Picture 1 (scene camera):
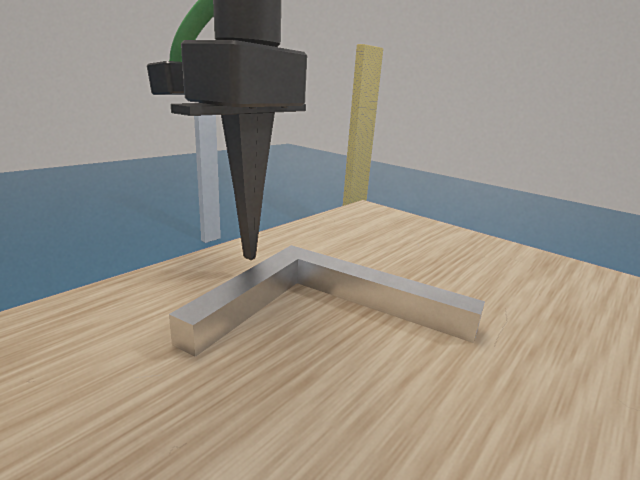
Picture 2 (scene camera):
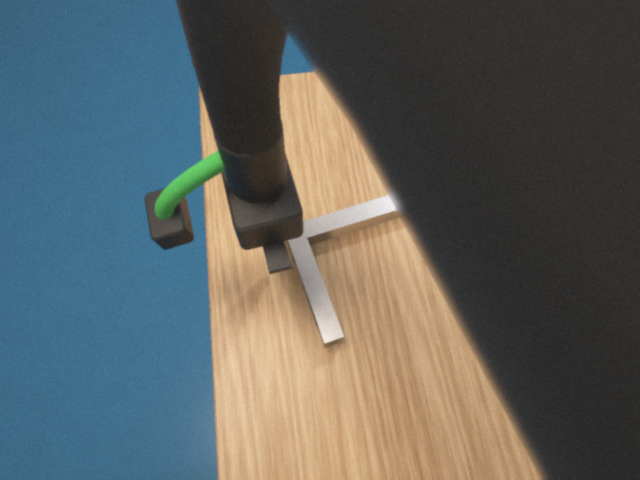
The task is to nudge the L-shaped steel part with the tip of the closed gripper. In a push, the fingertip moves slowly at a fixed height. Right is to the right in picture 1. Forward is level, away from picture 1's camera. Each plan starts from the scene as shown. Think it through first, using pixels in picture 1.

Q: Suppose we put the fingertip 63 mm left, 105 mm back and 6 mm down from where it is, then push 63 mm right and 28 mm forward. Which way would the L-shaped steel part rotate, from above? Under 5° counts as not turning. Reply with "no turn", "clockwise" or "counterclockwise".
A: Center of mass: (320, 291)
Path: (116, 335) to (230, 315)
Looking along the push, its line passes 7 mm right of the center of mass.
Pushing on the right turns it counterclockwise.
Answer: counterclockwise

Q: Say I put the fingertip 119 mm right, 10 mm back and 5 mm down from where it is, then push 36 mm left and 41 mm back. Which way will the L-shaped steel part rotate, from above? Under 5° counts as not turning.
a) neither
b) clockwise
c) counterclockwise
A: Center of mass: (320, 291)
Path: (389, 277) to (350, 300)
Looking along the push, its line passes 23 mm left of the center of mass.
Pushing on the left turns it clockwise.
Answer: b

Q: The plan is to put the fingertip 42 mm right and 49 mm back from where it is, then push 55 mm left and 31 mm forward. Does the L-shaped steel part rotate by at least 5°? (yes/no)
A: Center of mass: (320, 291)
Path: (295, 289) to (230, 266)
Looking along the push, its line passes 16 mm left of the center of mass.
Pushing on the left turns it clockwise.
Answer: yes

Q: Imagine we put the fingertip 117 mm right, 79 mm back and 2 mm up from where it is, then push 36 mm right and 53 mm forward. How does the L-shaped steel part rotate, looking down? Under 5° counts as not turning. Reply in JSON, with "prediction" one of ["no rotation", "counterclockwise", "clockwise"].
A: Center of mass: (320, 291)
Path: (404, 315) to (436, 281)
Looking along the push, its line passes 68 mm right of the center of mass.
Pushing on the right turns it counterclockwise.
Answer: {"prediction": "counterclockwise"}

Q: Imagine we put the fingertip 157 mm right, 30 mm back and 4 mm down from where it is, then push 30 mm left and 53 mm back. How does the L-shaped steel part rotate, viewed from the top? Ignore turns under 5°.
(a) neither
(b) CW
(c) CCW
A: Center of mass: (320, 291)
Path: (441, 290) to (419, 327)
Looking along the push, its line passes 78 mm left of the center of mass.
Pushing on the left turns it clockwise.
Answer: b

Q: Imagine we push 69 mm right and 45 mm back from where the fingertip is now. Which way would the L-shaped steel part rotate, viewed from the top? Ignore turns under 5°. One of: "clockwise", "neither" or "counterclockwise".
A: Center of mass: (320, 291)
Path: (249, 258) to (332, 289)
Looking along the push, its line passes 1 mm left of the center of mass.
That leaves almost no lever to turn it.
Answer: neither
